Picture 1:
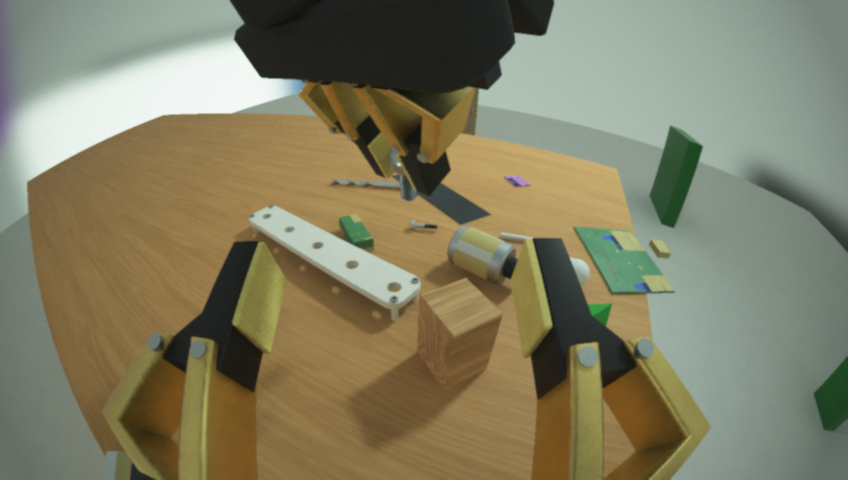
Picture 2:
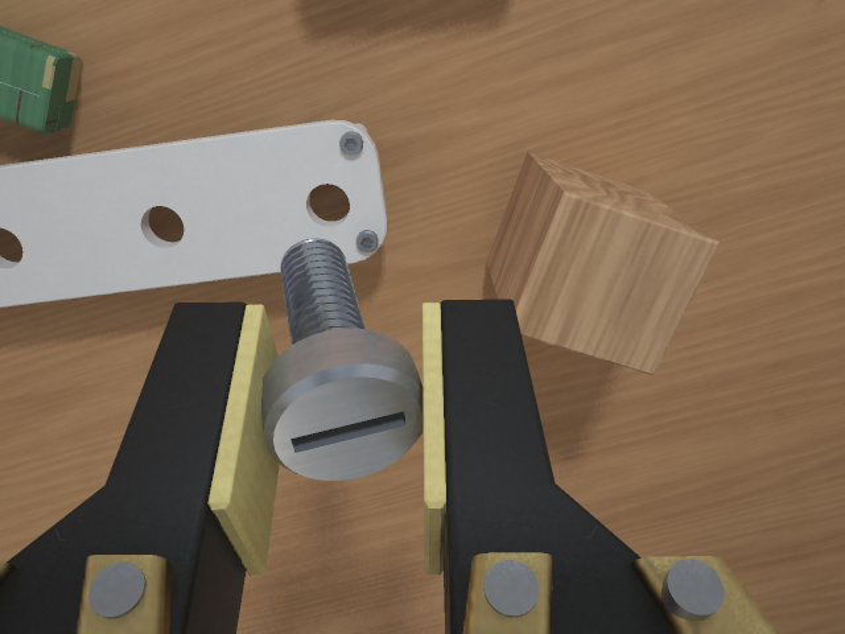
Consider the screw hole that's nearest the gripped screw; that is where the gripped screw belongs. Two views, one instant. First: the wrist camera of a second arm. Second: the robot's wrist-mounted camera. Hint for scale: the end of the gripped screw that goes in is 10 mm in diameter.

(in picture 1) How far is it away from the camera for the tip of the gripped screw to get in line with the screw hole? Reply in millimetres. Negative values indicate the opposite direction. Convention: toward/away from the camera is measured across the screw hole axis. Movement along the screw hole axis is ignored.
-0.2
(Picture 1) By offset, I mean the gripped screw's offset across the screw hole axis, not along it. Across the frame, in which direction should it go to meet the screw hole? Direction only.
left
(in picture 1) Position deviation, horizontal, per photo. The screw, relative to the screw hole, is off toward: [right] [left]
Right
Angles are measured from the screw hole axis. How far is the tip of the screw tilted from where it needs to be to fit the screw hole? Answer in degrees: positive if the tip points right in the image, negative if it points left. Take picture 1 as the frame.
+3°
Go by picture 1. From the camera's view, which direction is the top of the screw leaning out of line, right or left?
Left
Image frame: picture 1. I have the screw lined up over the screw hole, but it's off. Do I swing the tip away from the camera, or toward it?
Toward the camera.
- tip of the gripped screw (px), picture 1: (409, 195)
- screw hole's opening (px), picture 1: (394, 287)
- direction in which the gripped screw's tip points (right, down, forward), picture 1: [0.00, 0.54, 0.84]
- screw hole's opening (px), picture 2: (328, 205)
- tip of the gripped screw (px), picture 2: (313, 264)
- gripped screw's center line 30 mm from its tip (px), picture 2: (345, 411)
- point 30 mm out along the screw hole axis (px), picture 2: (310, 238)
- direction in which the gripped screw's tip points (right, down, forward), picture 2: [-0.23, -0.62, 0.75]
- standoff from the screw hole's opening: 70.9 mm
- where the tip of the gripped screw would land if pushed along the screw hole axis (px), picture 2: (354, 176)
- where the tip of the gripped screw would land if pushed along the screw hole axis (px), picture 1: (408, 286)
